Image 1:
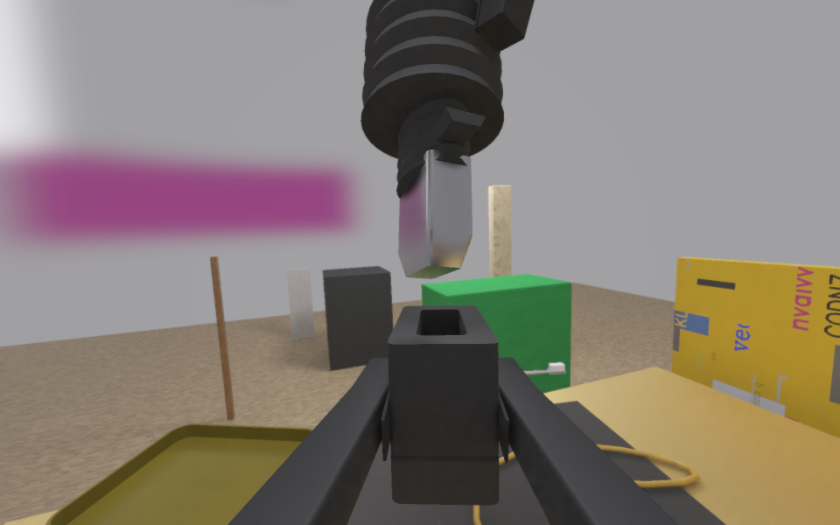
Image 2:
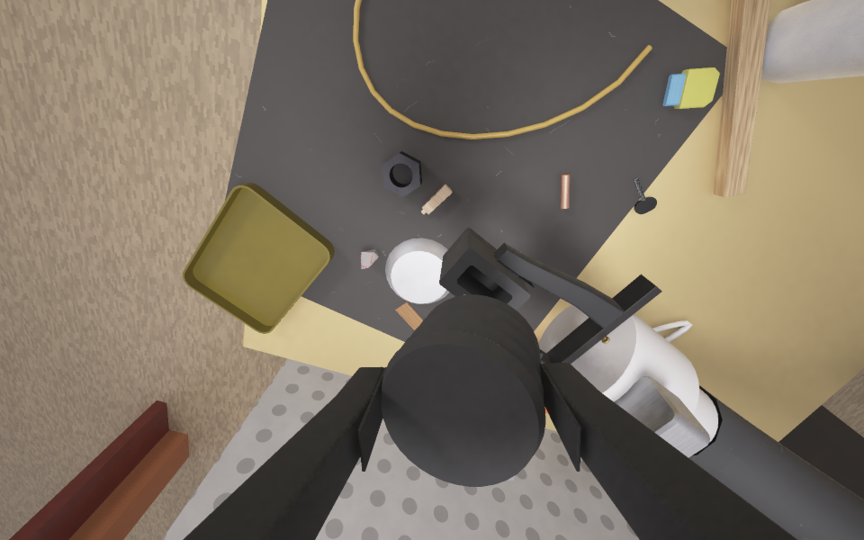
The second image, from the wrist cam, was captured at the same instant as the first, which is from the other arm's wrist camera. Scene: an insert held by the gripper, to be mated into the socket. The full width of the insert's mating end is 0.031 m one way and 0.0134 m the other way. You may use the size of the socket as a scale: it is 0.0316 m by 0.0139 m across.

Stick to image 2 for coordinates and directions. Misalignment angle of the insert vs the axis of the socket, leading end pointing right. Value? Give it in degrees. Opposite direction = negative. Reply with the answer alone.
9
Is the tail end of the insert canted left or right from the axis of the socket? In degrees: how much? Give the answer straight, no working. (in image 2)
Left, 9°
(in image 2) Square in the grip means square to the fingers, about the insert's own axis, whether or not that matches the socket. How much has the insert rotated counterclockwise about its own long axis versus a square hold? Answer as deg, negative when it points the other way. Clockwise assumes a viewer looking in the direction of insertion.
-22
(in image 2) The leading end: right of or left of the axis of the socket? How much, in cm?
Right, 0.09 cm
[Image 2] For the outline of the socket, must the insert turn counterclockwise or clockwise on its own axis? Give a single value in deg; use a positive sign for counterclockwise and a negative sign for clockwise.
-21
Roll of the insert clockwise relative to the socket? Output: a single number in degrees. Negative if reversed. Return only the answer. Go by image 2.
-21
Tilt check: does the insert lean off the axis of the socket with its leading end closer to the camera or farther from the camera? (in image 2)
Farther
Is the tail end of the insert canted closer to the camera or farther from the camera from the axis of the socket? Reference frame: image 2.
Closer
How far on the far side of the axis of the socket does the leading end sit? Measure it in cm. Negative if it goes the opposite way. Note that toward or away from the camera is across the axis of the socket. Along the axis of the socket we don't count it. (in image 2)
0.53
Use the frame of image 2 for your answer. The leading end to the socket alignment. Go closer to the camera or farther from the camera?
Closer
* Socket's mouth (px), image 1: (440, 320)
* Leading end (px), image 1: (430, 273)
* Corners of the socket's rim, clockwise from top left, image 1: (420, 309), (458, 309), (468, 335), (416, 335)
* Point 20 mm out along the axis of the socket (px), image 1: (439, 257)
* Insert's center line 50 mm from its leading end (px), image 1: (431, 124)
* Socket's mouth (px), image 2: (484, 289)
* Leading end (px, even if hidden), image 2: (489, 311)
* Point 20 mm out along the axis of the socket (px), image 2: (487, 307)
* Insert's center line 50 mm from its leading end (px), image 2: (475, 354)
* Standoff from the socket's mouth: 1.56 cm
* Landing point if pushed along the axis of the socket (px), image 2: (487, 297)
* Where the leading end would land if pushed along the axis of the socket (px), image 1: (431, 324)
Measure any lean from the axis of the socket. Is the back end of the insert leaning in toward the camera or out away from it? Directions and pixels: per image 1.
away
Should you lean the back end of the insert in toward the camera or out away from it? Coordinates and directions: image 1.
toward
